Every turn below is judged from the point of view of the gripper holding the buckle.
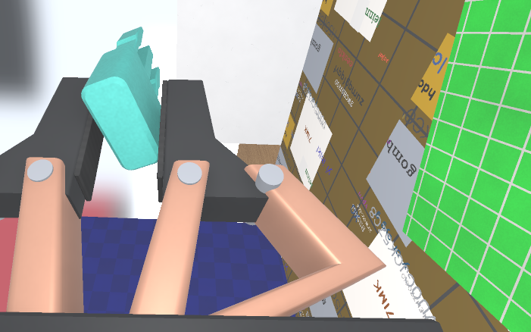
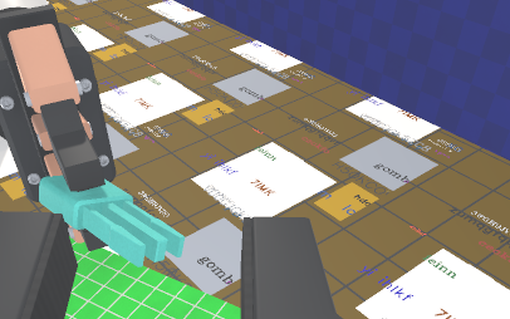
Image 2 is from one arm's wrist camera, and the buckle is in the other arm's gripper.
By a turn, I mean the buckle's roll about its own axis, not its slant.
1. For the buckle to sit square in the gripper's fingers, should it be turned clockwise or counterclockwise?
clockwise
